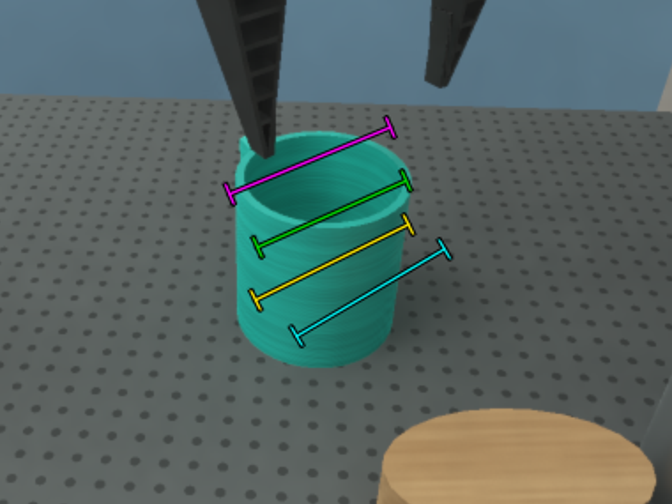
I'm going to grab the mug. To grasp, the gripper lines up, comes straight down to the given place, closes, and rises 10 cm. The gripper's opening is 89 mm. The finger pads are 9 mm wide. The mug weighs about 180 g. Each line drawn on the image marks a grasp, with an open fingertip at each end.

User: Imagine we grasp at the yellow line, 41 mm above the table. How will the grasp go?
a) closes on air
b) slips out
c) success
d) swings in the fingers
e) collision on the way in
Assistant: c
